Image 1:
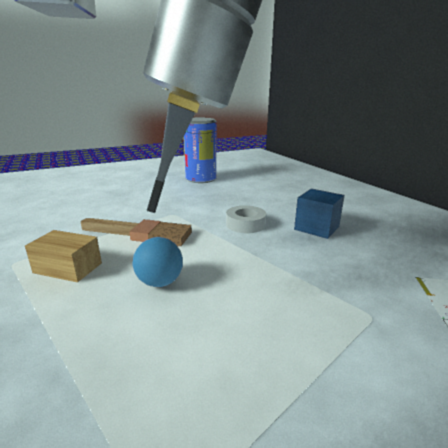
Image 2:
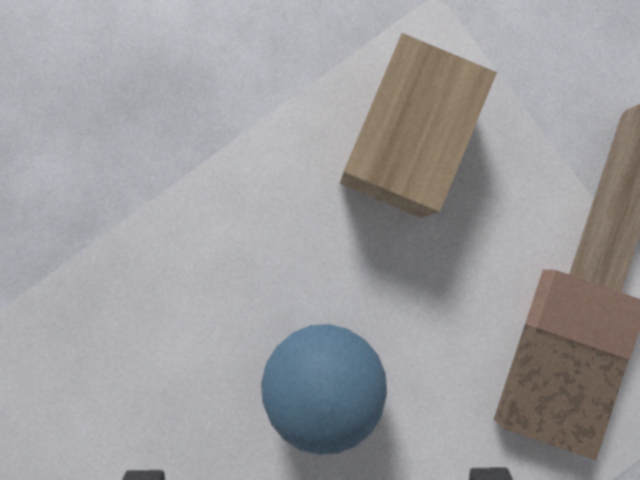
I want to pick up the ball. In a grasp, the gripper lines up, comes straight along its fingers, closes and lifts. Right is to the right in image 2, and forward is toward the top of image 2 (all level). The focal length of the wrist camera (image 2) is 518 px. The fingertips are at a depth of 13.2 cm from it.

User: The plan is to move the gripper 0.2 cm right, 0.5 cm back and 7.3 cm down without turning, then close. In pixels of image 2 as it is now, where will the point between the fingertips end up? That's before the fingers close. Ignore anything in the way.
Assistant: (323, 412)

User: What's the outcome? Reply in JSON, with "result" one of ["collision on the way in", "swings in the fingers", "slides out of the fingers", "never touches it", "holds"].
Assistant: {"result": "holds"}
